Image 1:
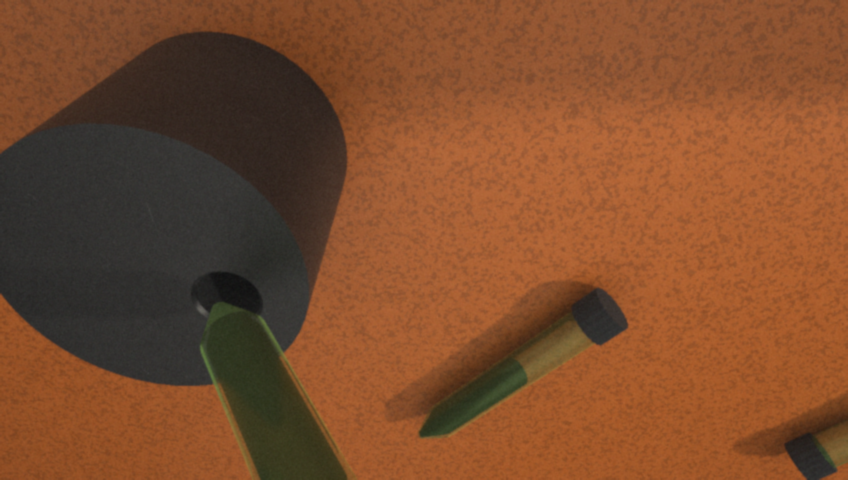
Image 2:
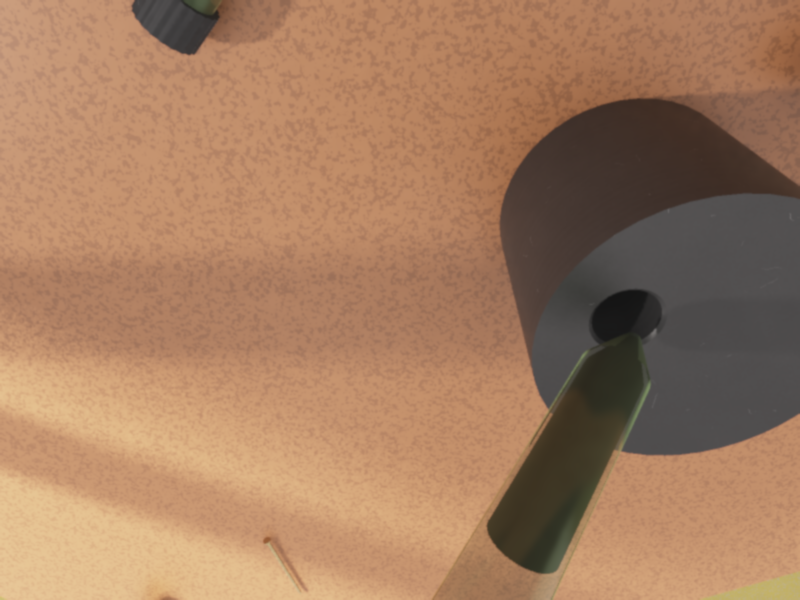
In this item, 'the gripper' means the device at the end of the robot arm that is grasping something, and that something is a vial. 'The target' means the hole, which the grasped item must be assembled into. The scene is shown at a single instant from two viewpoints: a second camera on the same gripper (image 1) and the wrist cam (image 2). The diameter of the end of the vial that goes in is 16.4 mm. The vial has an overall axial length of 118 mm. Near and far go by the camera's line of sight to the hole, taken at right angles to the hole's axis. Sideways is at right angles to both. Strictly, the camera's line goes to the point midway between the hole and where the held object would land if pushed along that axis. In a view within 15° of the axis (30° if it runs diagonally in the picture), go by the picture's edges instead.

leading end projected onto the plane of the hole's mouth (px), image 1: (226, 294)
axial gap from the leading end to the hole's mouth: 6 mm
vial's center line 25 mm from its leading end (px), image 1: (247, 364)
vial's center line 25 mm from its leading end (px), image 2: (598, 402)
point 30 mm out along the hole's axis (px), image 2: (669, 404)
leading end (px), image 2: (632, 339)
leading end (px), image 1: (219, 308)

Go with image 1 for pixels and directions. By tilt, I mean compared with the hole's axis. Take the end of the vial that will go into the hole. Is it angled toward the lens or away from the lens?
Away from the lens

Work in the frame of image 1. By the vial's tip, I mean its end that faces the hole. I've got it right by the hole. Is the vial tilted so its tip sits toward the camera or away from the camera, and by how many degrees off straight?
Tip away from the camera, 20°

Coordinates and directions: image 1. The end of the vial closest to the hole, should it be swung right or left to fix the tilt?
It should be swung right.
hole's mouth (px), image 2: (627, 320)
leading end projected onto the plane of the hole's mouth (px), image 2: (626, 325)
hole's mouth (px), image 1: (227, 299)

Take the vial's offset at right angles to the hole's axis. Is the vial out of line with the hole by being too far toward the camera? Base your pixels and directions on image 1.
Yes
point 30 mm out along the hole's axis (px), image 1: (187, 384)
